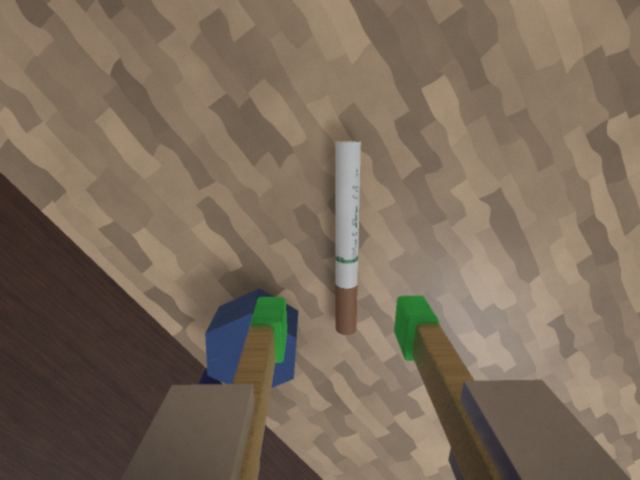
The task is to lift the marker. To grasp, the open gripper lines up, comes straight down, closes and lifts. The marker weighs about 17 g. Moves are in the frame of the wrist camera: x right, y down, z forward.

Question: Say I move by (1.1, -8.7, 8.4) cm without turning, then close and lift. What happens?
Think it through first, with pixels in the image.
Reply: Open fingertips: (317, 147) and (381, 147)
Their height above the table: 0.6 cm
Way in: clear.
The fingers overlap it by 1.0 cm from their tips.
Width at the pads: 1.5 cm
Once gripped, the pads press on it head-on.
Weight: about 17 g
Center of mass: (346, 245), 6.7 cm horizontally from the middle of where it's gripped
The pads can hold that.
Answer: It's held firmly, and lifts cleanly.
